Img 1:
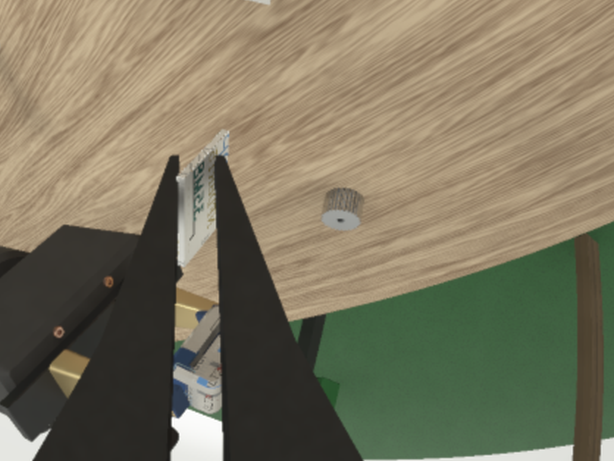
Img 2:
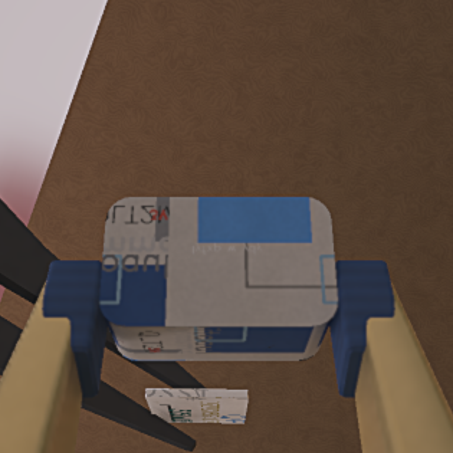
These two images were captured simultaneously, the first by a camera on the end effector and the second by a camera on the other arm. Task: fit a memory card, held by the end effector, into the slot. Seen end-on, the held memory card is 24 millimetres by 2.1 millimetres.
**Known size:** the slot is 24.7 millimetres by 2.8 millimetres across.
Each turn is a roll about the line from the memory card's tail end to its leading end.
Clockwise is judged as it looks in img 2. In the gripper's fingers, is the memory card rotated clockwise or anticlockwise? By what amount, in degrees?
anticlockwise, 30°

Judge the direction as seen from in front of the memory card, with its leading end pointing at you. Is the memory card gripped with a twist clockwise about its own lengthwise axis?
no

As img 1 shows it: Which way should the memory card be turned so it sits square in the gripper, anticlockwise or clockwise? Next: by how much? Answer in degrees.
anticlockwise, 30°

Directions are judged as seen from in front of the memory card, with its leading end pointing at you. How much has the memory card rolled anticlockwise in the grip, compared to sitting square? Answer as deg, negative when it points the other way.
30

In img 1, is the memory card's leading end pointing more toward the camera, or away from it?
away
